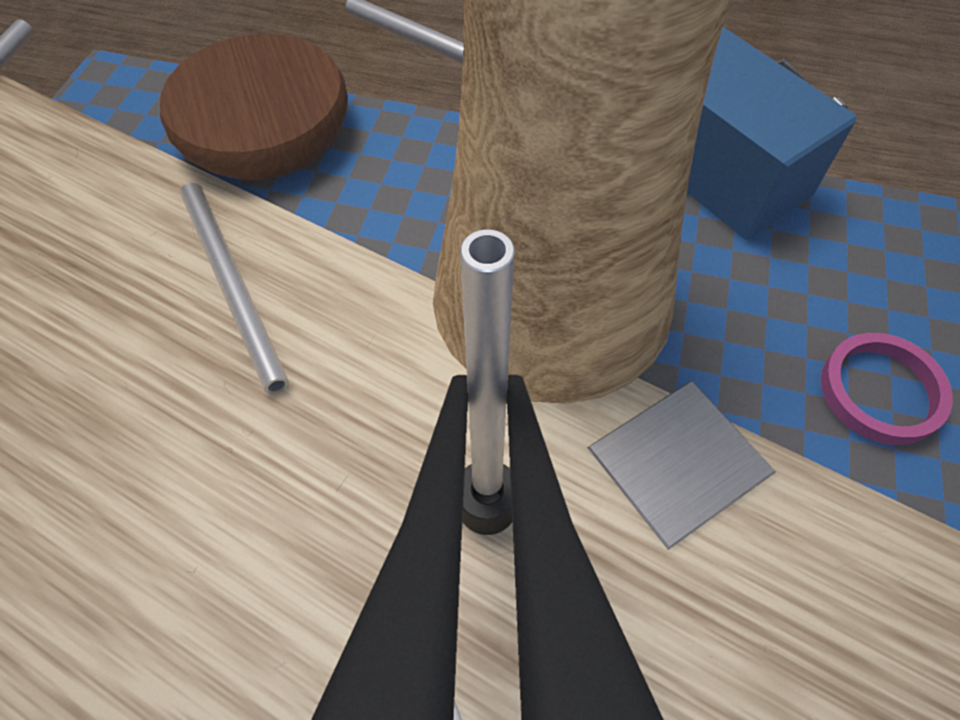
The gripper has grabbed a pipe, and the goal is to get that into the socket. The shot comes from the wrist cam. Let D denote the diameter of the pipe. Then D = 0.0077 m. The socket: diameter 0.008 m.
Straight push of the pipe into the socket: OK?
Yes. It's lined up and straight, so slide it straight in.
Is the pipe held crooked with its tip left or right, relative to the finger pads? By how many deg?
0.0°
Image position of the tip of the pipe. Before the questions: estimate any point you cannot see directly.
(487, 480)
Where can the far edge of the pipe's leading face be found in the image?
(487, 466)
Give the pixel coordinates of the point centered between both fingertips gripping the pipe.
(487, 383)
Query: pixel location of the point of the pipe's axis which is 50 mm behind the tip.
(487, 388)
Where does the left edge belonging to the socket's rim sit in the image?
(472, 488)
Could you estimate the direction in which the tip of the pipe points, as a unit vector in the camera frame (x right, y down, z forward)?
[0.00, 0.50, 0.87]
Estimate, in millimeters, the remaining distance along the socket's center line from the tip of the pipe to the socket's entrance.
6.3 mm
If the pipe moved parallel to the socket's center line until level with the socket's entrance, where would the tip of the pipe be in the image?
(487, 489)
